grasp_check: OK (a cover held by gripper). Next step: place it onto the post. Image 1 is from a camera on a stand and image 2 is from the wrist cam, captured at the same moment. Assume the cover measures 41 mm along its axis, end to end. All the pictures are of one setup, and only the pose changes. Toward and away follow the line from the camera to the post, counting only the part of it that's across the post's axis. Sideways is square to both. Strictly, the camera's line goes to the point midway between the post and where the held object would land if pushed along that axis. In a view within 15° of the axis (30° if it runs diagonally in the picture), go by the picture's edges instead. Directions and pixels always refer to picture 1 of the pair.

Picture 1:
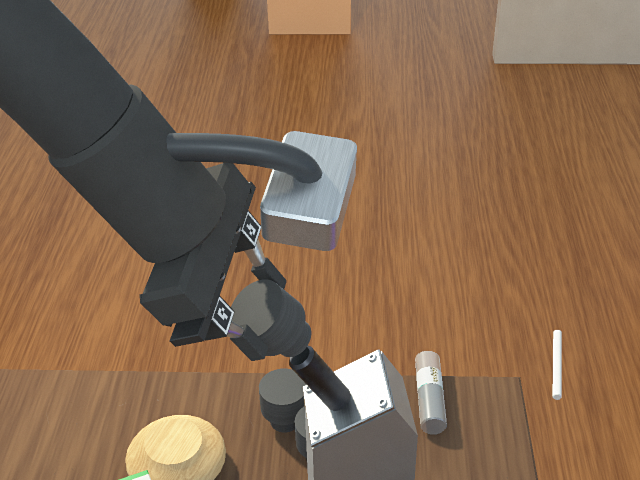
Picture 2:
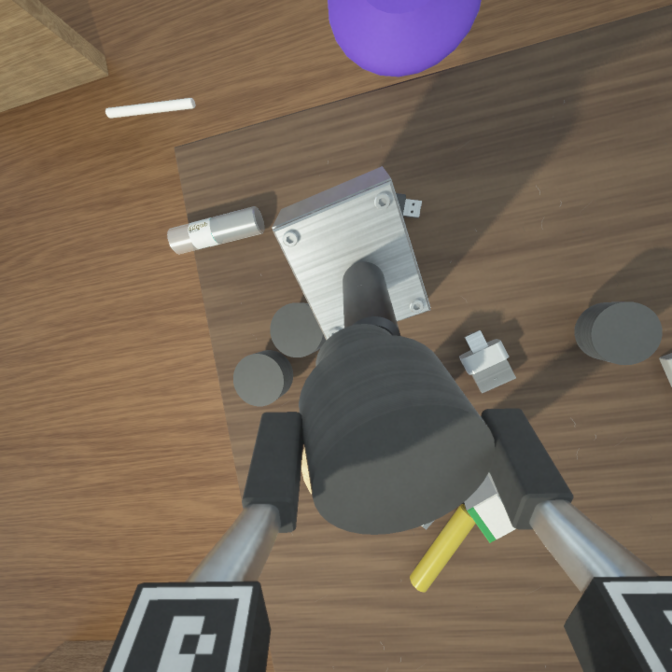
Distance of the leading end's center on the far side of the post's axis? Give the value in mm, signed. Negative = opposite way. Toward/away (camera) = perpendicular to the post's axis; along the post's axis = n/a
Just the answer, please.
3.2
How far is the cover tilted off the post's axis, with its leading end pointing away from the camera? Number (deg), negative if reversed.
7
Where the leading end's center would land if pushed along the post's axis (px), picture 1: (302, 348)
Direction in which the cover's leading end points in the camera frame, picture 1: [0.53, 0.49, 0.69]

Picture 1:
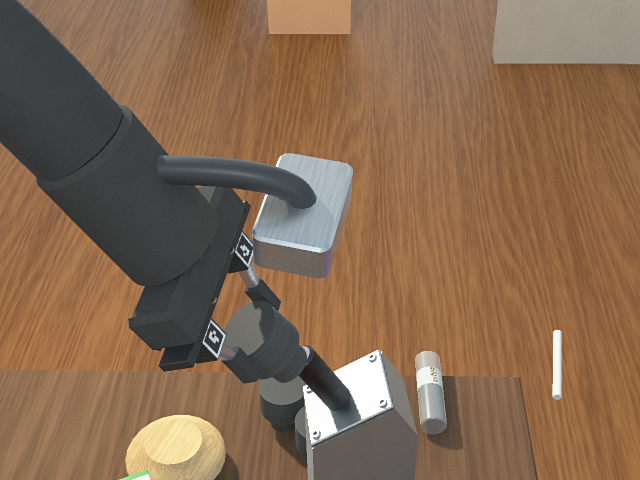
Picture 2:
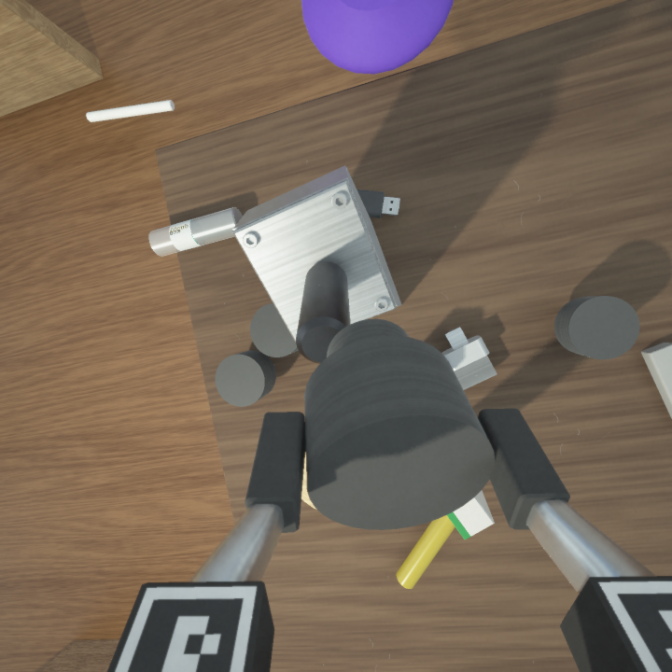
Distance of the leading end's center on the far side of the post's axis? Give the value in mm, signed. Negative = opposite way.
-11.5
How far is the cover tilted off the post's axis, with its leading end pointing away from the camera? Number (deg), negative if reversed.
0
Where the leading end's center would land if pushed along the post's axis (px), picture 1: (298, 373)
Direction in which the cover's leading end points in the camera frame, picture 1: [0.57, 0.56, 0.60]

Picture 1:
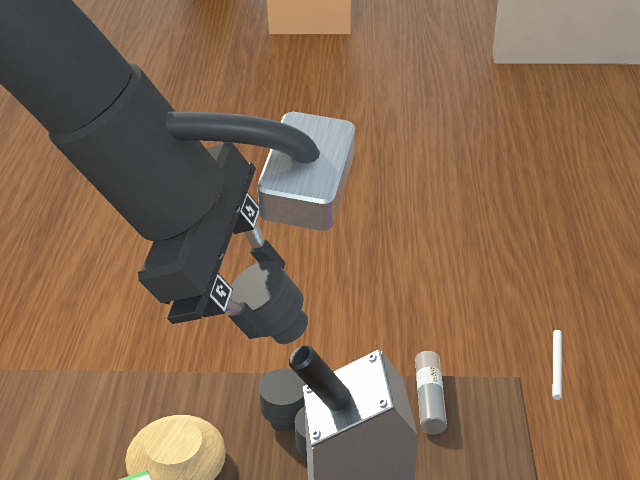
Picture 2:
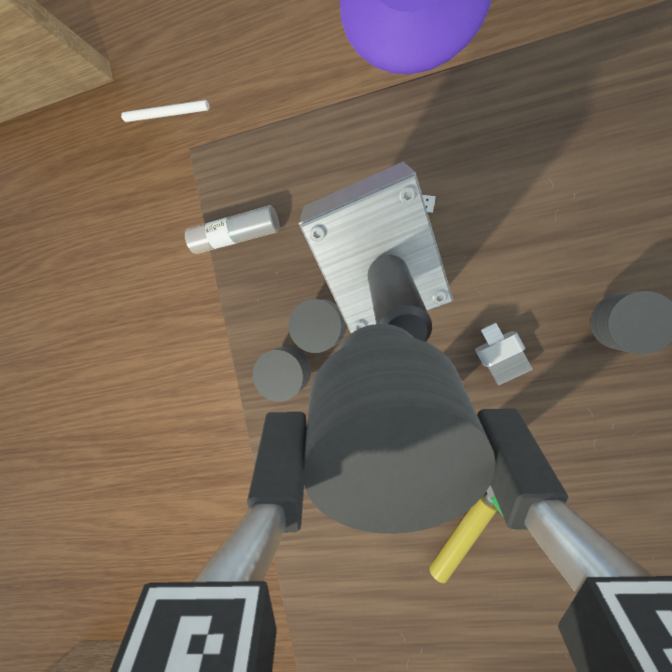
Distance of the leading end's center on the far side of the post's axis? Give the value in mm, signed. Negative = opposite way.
7.5
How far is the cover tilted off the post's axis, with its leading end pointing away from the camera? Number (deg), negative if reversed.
0
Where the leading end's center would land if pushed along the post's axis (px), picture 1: (303, 341)
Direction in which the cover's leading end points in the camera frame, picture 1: [0.50, 0.64, 0.59]

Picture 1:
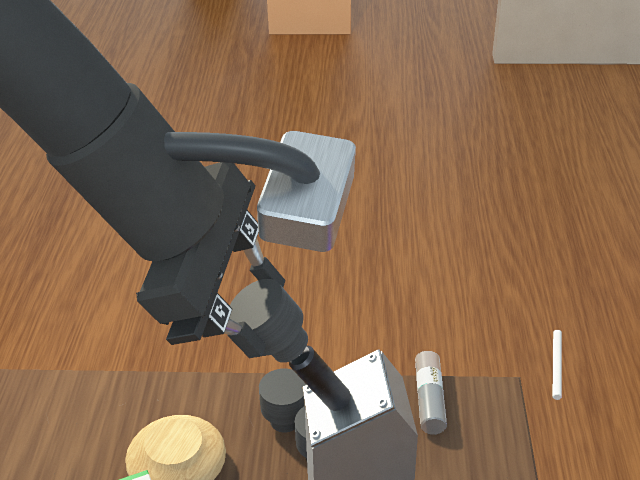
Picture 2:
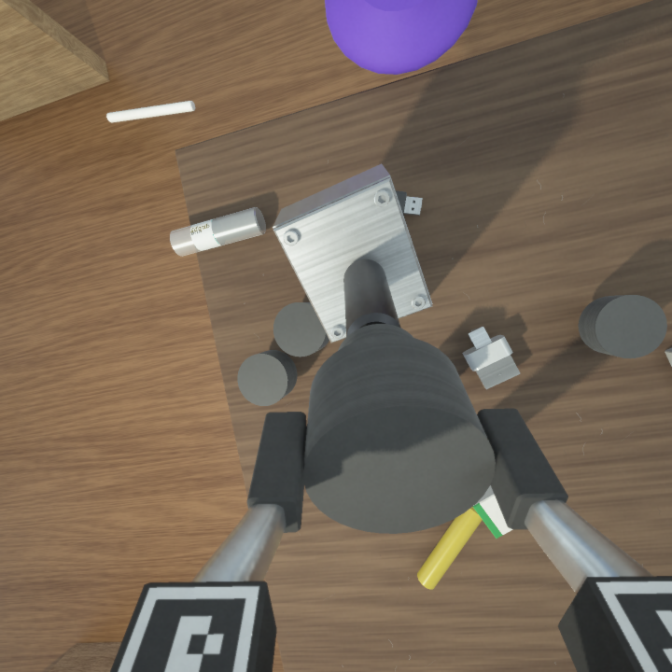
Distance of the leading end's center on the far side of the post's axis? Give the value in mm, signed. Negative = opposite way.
0.0
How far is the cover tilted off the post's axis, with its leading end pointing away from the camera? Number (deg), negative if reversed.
0
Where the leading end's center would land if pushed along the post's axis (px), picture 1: (299, 355)
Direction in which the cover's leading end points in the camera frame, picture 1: [0.50, 0.64, 0.59]

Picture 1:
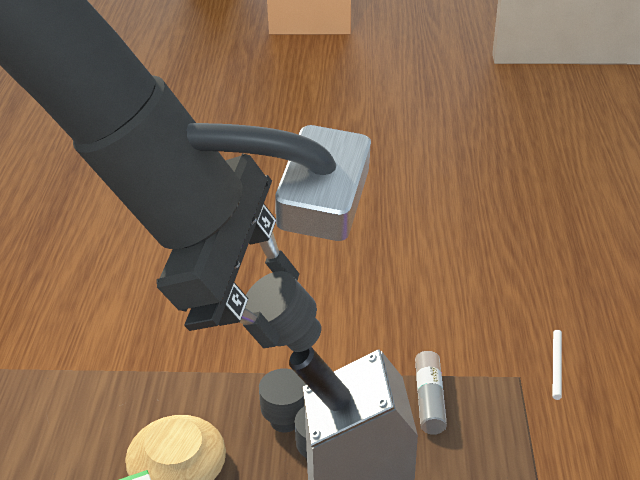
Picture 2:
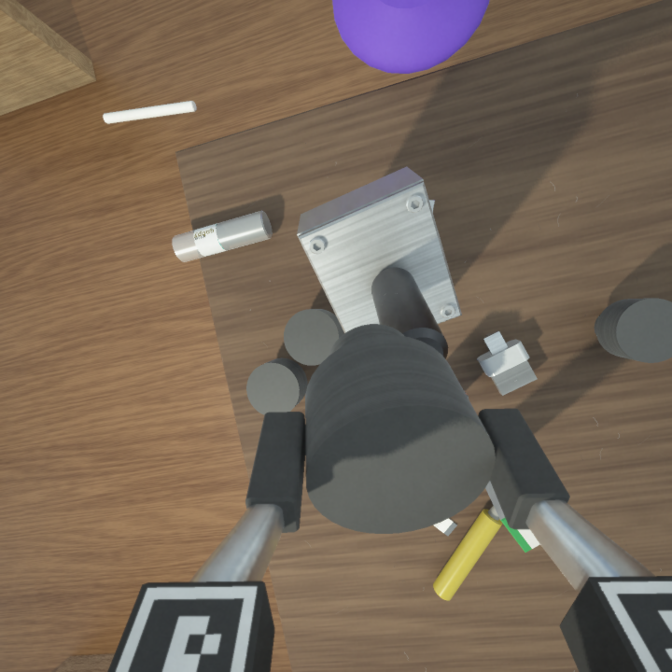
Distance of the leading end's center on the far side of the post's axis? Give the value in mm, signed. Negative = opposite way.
10.3
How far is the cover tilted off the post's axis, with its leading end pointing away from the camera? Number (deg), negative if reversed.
2
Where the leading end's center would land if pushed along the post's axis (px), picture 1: (305, 335)
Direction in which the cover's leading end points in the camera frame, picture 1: [0.50, 0.61, 0.61]

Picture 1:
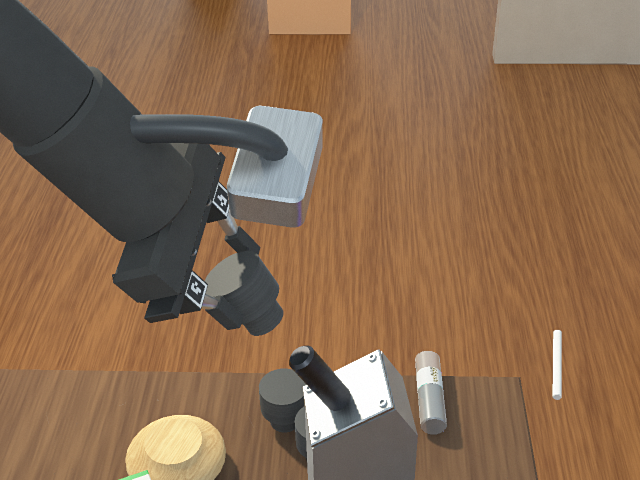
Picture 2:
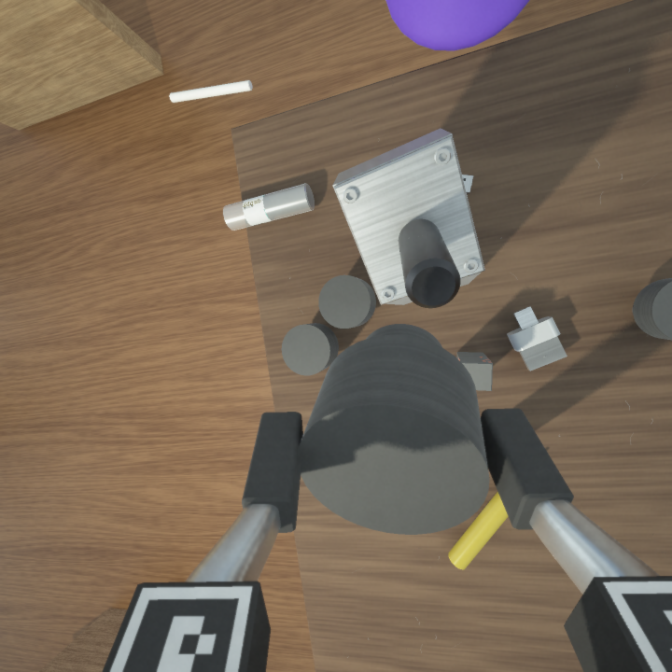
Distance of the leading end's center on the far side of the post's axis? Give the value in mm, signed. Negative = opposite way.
16.4
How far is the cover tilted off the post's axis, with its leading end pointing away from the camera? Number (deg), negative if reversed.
-5
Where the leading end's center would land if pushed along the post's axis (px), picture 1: (286, 344)
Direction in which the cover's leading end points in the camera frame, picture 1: [0.47, 0.72, 0.51]
